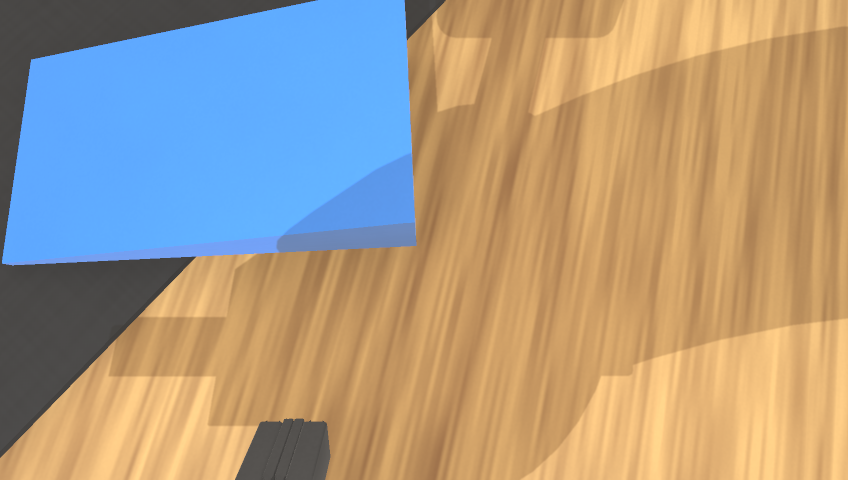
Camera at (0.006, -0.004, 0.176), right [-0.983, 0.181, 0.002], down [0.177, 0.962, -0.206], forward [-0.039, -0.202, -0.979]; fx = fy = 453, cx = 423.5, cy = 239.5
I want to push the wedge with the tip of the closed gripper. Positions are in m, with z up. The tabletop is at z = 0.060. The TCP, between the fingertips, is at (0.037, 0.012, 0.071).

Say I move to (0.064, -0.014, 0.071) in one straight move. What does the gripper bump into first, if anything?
Nothing
